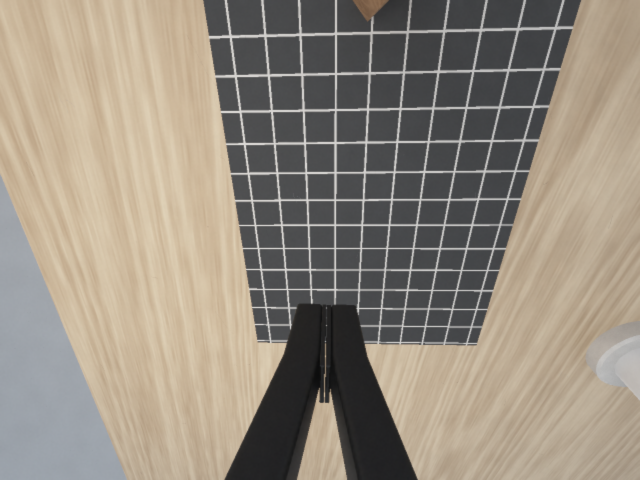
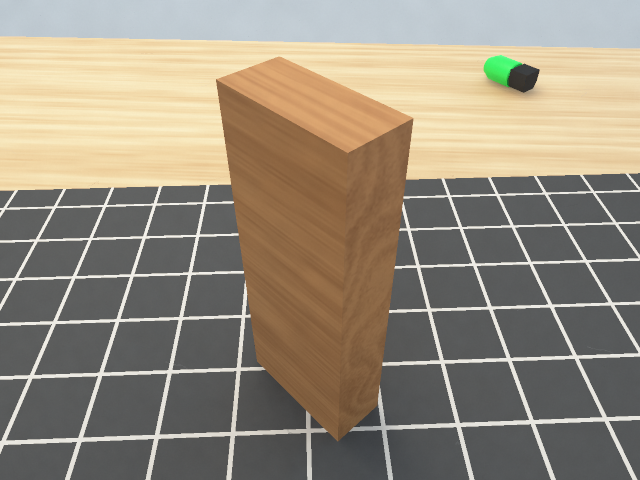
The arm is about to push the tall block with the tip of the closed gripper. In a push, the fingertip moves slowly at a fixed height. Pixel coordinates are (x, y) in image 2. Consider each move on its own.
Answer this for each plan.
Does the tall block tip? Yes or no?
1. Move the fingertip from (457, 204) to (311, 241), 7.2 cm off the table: Yes
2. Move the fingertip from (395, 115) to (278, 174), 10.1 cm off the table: Yes
